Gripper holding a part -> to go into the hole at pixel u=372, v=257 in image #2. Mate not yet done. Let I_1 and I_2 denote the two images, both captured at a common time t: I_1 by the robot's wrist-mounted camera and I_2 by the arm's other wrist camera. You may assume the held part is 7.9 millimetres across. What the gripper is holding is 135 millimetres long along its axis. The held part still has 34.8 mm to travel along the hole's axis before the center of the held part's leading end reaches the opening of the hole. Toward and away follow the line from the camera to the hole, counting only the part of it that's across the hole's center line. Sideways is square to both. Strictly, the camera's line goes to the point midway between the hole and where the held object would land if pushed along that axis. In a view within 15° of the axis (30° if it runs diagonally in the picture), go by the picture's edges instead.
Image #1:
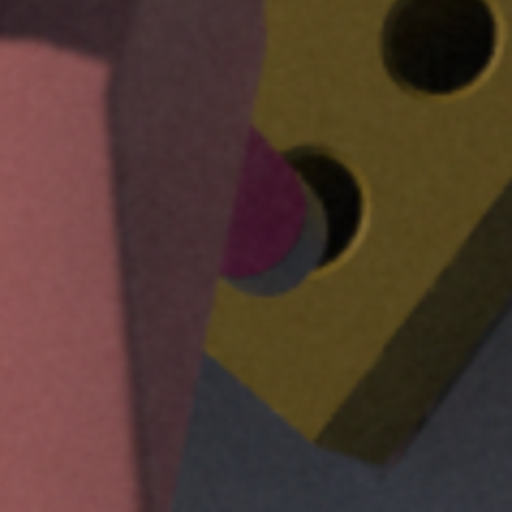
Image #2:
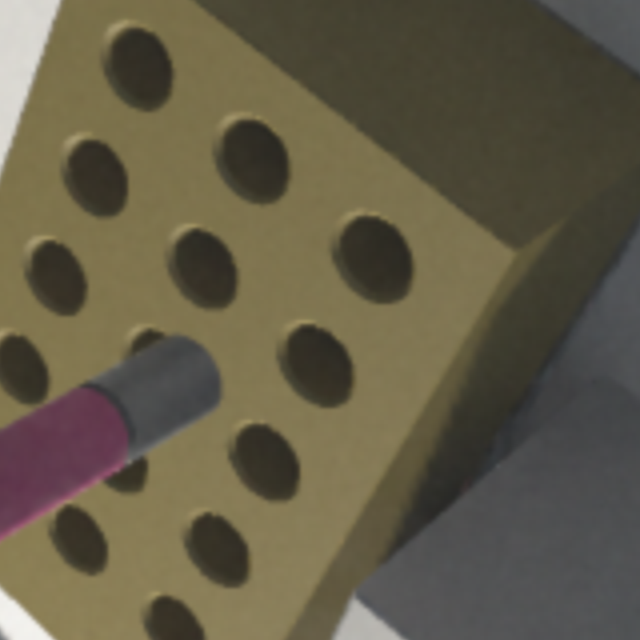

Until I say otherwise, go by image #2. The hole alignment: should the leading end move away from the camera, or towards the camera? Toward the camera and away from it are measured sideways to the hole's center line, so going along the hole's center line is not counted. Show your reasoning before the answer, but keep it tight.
Image #2: leading end at x=194, y=371, hole at x=372, y=257
Image #1: leading end at x=271, y=237, hole at x=306, y=211
Let g be the gap along the axis, d the offset away from image #2's camera, and s the offset downward in image #2
s ≈ -0.4 mm
In image #2 it looks 18.6 mm out along the axis: 0.68 g + 0.73 d = 18.6
In image #1 it looks 1.0 mm out along the axis: 0.21 g + 0.88 d + 0.43 s = 1.0
Solving: g = 34.9 mm, d = -7.0 mm
Answer: away

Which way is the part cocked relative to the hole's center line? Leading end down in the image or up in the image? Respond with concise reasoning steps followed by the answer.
Leading end at x=194, y=371
20 mm back along its center line: x=42, y=460
If it were straight, that would be at x=46, y=470
The difference has a component of 10.8 px up in the image
At about 12.03 px/mm, that's 10.8 / 12.03 = 0.9 mm
Its back end leans asin(0.9 / 20) = 3° that way, so its leading end points down in the image
Answer: down
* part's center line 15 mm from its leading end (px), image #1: x=241, y=209
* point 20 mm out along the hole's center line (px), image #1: x=261, y=179
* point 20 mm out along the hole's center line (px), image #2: x=253, y=337
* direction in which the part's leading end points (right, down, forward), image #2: [0.72, -0.33, 0.61]
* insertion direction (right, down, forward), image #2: [0.70, -0.38, 0.61]
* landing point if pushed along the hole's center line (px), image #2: x=413, y=225
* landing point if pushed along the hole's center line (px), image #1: x=349, y=286
